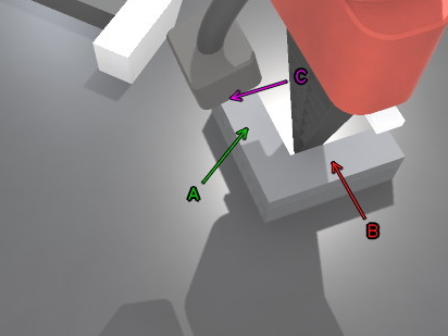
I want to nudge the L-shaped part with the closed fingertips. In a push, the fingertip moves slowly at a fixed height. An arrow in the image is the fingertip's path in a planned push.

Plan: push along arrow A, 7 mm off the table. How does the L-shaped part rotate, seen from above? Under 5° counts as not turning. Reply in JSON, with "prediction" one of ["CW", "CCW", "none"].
{"prediction": "CW"}
